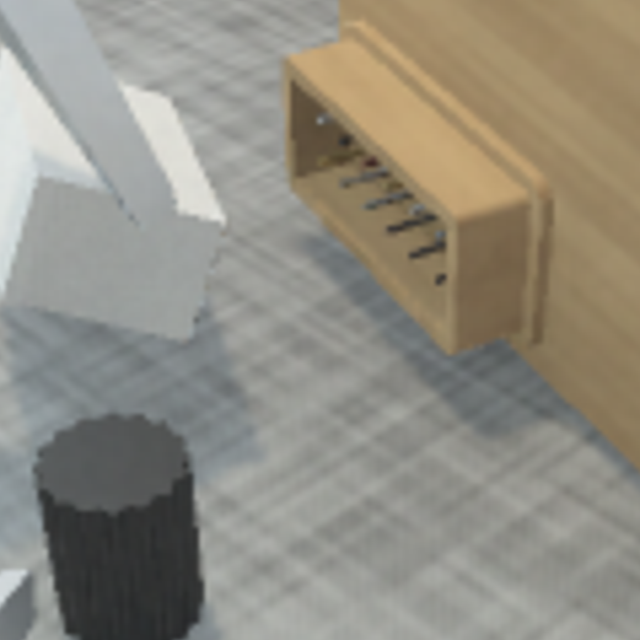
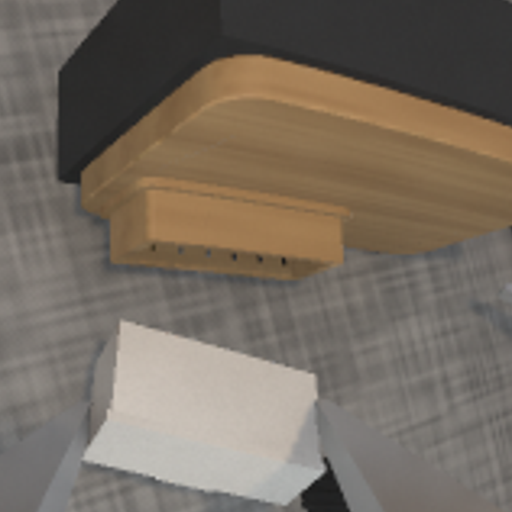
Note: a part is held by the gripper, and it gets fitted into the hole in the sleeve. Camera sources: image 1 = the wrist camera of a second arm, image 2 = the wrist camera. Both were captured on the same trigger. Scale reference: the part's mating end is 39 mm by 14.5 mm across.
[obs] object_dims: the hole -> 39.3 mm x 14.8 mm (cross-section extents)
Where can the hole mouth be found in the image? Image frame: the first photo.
[364, 201]
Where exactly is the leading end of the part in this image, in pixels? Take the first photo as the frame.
[178, 213]
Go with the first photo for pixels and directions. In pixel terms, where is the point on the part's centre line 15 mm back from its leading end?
[55, 180]
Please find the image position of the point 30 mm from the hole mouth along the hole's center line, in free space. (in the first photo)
[133, 268]
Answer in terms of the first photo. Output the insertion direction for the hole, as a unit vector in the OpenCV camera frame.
[0.88, -0.33, 0.34]
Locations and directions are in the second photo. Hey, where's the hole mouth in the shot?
[229, 262]
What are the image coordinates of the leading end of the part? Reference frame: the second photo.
[206, 367]
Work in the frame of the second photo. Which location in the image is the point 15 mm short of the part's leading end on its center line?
[204, 435]
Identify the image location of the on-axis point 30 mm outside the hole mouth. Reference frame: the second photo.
[233, 414]
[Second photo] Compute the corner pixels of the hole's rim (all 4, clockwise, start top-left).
[122, 261], [154, 243], [332, 264], [291, 278]
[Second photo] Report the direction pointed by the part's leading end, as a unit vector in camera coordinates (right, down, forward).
[0.03, -0.84, 0.54]
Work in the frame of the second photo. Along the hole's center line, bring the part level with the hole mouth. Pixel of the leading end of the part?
[203, 257]
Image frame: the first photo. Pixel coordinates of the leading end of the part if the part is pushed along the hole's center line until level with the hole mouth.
[339, 167]
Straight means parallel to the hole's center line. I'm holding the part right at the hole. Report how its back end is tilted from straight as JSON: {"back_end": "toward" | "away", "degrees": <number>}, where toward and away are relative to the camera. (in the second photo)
{"back_end": "toward", "degrees": 29}
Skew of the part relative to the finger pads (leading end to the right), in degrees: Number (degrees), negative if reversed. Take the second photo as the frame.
2
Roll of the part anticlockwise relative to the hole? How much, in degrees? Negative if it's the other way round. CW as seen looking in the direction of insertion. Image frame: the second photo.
5
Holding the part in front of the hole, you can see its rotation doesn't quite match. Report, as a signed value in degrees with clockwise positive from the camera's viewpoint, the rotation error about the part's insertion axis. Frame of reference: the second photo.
-5 degrees
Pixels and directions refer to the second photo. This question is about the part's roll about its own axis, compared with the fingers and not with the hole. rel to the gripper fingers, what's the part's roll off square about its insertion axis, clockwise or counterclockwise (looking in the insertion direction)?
clockwise
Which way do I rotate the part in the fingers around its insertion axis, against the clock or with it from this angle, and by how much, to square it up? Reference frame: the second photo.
Against the clock, 23°
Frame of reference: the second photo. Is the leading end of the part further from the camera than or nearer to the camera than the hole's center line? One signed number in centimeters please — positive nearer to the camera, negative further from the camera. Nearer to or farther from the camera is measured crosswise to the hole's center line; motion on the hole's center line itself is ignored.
0.4
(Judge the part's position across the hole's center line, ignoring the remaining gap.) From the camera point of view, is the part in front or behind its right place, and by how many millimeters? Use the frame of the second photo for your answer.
In front, 4 mm
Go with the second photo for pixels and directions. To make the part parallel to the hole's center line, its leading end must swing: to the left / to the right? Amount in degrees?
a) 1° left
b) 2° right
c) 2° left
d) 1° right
c
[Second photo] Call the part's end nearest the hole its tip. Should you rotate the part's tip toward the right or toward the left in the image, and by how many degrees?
Toward the left, 2°
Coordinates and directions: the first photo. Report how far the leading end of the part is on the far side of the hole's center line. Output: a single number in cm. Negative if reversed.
0.5
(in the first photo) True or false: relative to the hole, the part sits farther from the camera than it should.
True
